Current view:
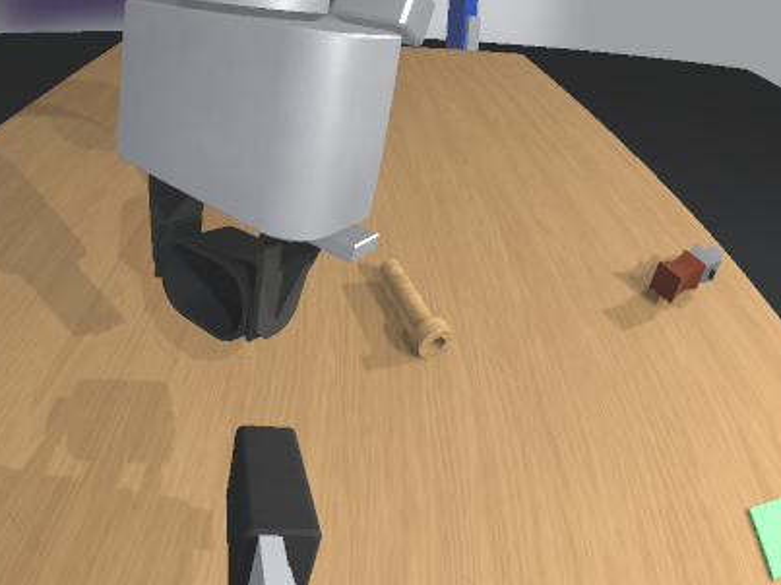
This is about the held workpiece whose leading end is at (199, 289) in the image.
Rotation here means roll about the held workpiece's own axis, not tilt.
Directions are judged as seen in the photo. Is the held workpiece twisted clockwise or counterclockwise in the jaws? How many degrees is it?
counterclockwise, 5 degrees
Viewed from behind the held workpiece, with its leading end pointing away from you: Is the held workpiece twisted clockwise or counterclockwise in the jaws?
clockwise
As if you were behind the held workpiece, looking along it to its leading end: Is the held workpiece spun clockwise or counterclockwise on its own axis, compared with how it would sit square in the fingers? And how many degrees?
clockwise, 5 degrees
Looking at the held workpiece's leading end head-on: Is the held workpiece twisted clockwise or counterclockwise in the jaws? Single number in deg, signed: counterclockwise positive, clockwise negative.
5
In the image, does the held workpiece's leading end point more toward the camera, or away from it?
toward
